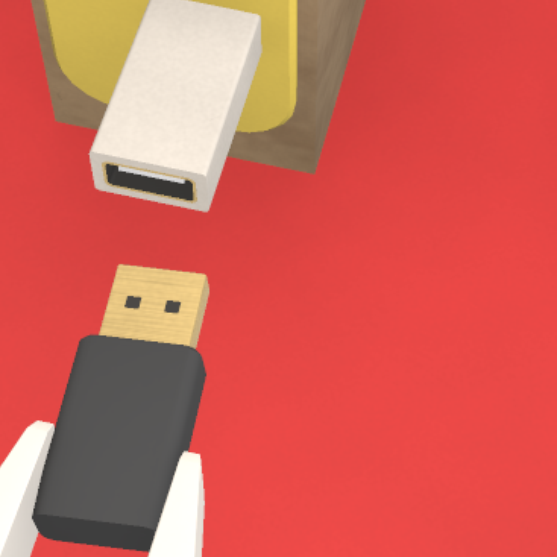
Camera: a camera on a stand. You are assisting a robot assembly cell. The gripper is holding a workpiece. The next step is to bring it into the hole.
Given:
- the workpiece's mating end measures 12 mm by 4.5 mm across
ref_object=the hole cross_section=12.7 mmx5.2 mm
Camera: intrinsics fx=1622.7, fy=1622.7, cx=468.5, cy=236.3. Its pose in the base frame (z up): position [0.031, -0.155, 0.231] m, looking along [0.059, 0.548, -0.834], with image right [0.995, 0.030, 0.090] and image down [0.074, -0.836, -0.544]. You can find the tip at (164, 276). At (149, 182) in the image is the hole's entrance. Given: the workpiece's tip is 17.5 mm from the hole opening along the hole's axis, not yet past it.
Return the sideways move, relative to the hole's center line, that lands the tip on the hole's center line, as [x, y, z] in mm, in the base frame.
[-7.5, 1.2, -4.7]
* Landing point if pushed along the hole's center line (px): (199, 173)
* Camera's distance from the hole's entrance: 23.7 cm
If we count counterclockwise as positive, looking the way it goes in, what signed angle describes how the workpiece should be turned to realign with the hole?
-4°
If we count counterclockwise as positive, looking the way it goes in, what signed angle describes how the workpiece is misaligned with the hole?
4°
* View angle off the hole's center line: 58°
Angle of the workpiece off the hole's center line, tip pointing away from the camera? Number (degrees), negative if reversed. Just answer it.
0
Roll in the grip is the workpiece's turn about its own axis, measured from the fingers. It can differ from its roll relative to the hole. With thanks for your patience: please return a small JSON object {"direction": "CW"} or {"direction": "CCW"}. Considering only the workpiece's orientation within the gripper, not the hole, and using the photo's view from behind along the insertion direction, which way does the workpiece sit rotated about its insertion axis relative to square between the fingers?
{"direction": "CCW"}
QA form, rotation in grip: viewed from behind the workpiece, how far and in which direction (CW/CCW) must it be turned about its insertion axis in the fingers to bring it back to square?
4° CW
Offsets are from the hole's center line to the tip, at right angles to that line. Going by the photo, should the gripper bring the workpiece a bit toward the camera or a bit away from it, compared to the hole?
A bit away from the camera, 6 mm.
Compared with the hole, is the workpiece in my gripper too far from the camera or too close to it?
It's too close to the camera.
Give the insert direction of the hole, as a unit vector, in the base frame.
[0.15, 0.99, 0.00]
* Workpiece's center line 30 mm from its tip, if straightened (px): (96, 476)
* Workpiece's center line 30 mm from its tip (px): (111, 480)
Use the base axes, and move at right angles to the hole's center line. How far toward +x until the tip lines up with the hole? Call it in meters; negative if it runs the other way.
-0.008
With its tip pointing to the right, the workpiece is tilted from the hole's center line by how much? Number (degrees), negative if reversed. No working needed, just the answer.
-4
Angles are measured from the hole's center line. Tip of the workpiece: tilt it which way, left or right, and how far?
4° to the right
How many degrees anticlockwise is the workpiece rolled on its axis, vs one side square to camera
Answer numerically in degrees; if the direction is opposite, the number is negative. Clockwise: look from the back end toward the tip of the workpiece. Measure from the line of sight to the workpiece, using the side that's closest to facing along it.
+15
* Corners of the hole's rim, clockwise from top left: (104, 162), (192, 180), (194, 201), (108, 183)
